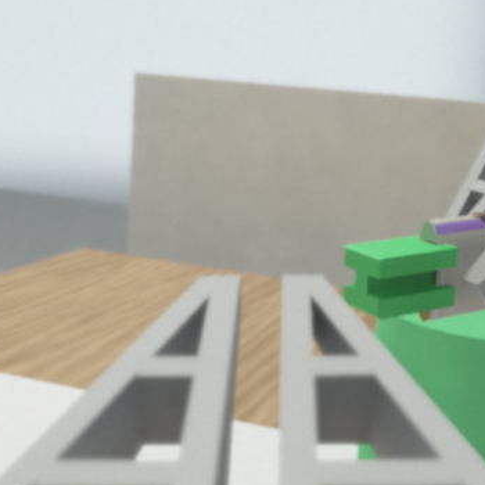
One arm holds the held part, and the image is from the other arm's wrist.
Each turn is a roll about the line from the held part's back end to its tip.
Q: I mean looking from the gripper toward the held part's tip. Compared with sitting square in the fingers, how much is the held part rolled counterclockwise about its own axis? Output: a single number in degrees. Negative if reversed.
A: -2.2
